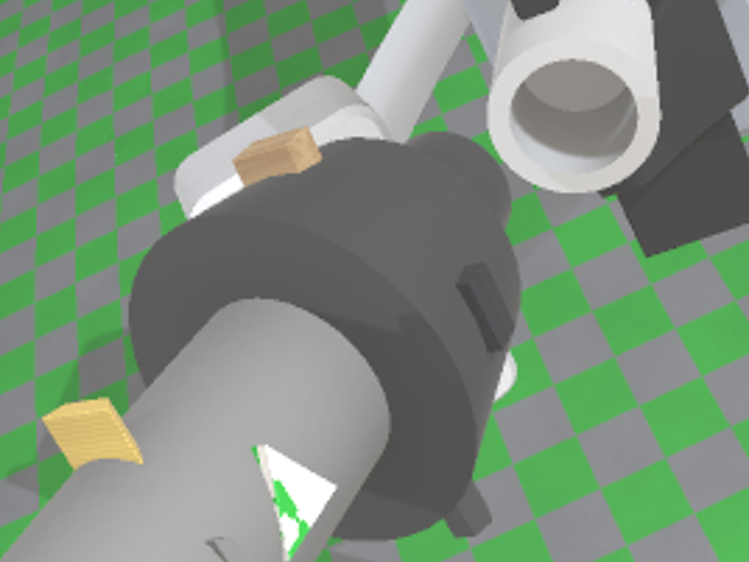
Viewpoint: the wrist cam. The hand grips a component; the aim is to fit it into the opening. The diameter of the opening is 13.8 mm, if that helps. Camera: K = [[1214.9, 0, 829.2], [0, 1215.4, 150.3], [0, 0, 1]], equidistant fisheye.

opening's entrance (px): (573, 118)
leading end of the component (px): (451, 189)
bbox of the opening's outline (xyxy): [509, 59, 638, 174]
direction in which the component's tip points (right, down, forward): [0.11, -0.43, 0.90]
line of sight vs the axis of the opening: 28 deg
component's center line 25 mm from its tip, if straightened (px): (423, 345)
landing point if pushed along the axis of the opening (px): (462, 137)
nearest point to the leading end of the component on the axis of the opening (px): (571, 168)

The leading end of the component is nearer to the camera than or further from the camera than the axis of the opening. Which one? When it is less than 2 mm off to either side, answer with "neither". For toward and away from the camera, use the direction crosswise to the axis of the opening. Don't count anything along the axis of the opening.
further

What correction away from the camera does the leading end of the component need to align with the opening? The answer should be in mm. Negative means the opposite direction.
-4.0

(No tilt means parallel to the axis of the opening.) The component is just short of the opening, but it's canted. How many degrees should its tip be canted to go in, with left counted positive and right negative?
+16°
